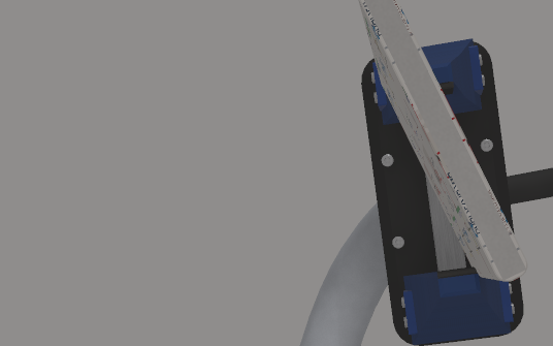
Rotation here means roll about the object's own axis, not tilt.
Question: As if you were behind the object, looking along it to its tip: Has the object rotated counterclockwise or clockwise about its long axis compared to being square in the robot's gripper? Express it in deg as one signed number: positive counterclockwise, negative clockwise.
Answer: -18
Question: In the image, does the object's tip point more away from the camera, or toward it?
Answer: toward
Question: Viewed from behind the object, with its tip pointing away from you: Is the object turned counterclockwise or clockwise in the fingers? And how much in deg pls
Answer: clockwise, 18°
